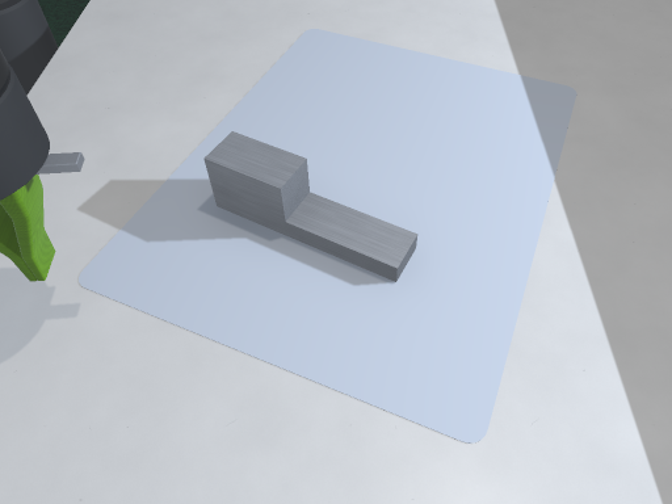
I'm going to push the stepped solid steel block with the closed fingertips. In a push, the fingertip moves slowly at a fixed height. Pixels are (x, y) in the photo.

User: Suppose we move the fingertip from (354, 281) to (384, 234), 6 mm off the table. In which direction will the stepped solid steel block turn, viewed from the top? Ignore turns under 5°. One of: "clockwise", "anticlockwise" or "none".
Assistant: anticlockwise
